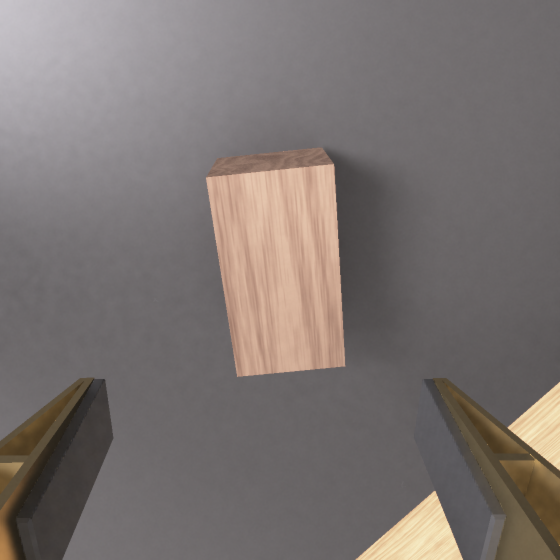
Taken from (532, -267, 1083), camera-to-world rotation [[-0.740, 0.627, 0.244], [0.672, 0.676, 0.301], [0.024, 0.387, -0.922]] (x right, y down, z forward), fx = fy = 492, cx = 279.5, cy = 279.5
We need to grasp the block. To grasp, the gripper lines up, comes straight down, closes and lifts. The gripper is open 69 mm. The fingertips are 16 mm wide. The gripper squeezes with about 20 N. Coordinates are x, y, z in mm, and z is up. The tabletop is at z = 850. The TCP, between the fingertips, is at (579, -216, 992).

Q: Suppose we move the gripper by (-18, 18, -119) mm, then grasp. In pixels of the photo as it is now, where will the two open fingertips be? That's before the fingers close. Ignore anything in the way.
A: (244, 242) and (397, 243)

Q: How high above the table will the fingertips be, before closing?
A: 23 mm

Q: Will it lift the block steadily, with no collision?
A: No.

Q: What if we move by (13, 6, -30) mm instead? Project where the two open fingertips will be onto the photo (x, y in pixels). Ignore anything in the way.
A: (129, 380) and (366, 380)

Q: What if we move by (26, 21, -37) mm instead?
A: (143, 420) and (359, 419)

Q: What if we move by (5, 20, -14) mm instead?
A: (171, 432) and (431, 432)

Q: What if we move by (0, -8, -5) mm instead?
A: (89, 373) and (390, 373)

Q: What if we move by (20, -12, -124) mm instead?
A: (141, 245) and (291, 247)

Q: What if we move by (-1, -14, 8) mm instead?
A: (48, 388) and (392, 388)
